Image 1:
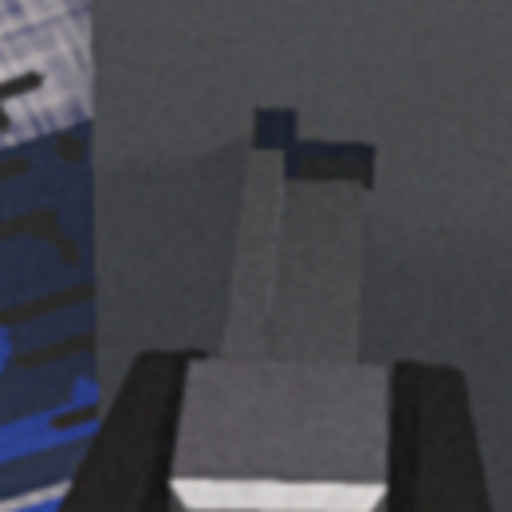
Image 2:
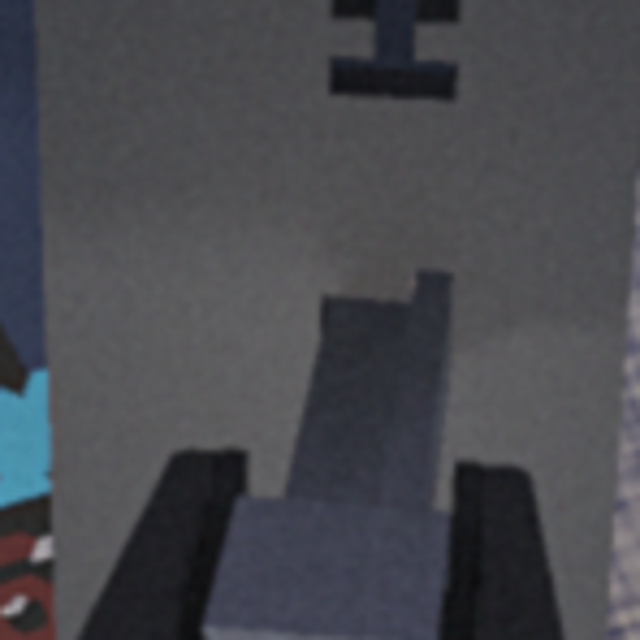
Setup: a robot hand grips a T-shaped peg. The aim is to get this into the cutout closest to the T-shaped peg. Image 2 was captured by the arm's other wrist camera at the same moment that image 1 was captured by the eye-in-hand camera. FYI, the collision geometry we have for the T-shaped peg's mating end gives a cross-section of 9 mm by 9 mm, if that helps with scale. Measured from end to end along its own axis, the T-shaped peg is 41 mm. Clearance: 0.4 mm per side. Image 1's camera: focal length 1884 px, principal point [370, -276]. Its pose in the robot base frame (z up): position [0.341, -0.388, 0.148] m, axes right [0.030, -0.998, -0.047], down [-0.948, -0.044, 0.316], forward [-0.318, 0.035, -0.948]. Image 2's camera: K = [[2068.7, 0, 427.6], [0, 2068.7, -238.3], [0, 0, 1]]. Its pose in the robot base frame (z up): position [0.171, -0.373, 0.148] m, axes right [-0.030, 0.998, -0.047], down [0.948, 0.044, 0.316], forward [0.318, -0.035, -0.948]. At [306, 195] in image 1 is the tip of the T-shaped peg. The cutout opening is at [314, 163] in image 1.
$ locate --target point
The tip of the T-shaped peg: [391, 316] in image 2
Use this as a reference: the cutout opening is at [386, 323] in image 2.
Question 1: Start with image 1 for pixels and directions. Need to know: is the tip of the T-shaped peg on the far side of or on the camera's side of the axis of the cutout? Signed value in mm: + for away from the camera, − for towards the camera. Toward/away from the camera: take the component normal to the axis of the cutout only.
1.8

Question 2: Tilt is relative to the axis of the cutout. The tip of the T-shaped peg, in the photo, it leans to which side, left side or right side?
left

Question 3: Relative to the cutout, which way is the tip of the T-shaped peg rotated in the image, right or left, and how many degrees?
Left, 2 degrees

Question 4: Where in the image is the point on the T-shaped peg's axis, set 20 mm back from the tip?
[293, 355]

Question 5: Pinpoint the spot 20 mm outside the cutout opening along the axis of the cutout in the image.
[292, 316]

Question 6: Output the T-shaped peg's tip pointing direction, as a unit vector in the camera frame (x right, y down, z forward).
[0.01, -0.32, 0.95]

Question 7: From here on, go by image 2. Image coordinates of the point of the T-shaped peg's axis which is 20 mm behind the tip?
[359, 493]

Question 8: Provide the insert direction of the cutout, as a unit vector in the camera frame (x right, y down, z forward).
[0.05, -0.32, 0.95]

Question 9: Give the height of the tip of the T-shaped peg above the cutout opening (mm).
1.9

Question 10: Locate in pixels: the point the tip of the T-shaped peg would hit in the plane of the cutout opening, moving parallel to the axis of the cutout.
[393, 302]

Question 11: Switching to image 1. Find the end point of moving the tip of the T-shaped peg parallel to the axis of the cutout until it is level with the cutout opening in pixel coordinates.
[308, 182]
